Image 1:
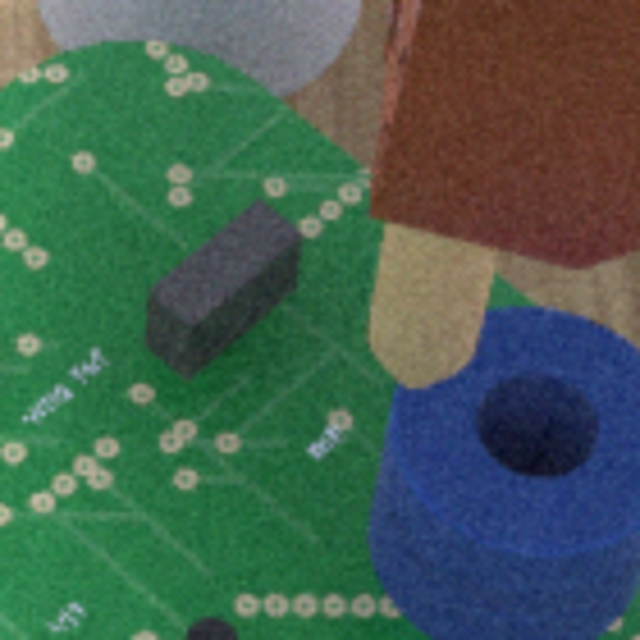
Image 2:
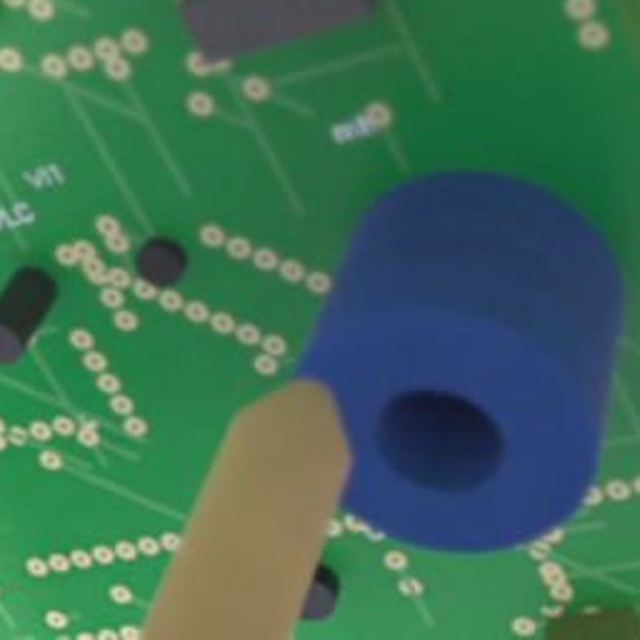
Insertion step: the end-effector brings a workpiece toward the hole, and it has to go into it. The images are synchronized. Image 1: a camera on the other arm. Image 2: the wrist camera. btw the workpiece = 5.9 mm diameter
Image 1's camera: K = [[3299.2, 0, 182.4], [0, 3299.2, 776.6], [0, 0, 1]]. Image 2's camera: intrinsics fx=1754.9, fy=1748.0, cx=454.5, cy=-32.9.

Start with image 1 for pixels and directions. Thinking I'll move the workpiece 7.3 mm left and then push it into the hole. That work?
Not yet. That move goes the wrong way. Move the workpiece 7.3 mm right. Then push it straight in.
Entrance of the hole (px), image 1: (537, 425)
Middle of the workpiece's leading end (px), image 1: (415, 370)
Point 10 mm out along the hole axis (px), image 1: (565, 323)
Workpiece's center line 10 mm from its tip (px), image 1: (436, 264)
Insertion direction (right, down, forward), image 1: [-0.05, 0.44, 0.90]
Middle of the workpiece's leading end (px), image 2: (308, 398)
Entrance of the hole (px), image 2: (438, 441)
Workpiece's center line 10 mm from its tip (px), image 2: (249, 550)
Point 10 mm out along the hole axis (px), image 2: (395, 592)
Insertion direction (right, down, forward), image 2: [0.19, -0.46, 0.87]
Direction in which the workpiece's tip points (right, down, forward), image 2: [0.19, -0.46, 0.87]
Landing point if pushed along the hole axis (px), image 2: (322, 362)
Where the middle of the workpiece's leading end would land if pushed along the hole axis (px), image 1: (409, 397)
